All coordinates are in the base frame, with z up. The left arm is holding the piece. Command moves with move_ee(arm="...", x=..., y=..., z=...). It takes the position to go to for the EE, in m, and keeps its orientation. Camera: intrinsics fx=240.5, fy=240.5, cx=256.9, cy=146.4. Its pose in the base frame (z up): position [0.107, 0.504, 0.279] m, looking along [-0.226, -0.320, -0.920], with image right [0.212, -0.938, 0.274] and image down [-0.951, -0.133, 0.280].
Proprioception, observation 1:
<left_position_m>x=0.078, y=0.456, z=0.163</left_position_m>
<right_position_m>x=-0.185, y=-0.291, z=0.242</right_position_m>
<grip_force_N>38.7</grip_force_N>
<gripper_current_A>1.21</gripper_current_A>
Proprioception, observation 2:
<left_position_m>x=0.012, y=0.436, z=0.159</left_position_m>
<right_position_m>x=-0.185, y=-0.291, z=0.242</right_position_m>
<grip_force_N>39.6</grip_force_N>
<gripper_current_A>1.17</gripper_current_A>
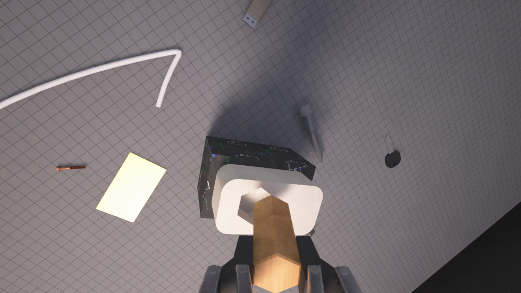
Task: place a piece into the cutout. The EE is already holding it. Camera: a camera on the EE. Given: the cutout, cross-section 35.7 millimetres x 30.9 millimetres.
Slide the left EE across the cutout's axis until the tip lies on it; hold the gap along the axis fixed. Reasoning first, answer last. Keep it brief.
Now at x=0.012, y=0.436, z=0.159
Move by x=-0.006, y=0.006, z=0.000
x: 0.012 - 0.006 = 0.006
y: 0.436 + 0.006 = 0.442
z: 0.159 + 0.000 = 0.159
=> move_ee(arm="left", x=0.006, y=0.442, z=0.159)
